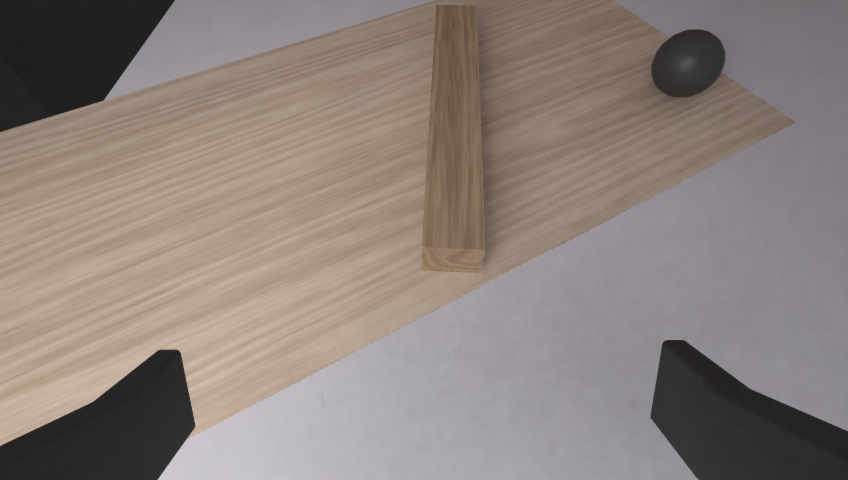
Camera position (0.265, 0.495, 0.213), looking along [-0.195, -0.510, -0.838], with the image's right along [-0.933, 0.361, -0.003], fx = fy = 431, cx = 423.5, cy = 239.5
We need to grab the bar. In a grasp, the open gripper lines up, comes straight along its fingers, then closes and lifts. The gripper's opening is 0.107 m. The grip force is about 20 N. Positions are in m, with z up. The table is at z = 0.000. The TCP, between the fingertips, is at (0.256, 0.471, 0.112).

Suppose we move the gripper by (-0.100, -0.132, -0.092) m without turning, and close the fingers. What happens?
It's held firmly, and lifts cleanly.

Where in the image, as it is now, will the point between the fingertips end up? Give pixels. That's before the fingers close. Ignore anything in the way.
(499, 158)

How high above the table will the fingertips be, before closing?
0.020 m

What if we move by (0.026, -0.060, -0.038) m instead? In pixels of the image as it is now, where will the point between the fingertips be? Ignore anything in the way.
(297, 280)

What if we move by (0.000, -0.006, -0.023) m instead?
(416, 387)
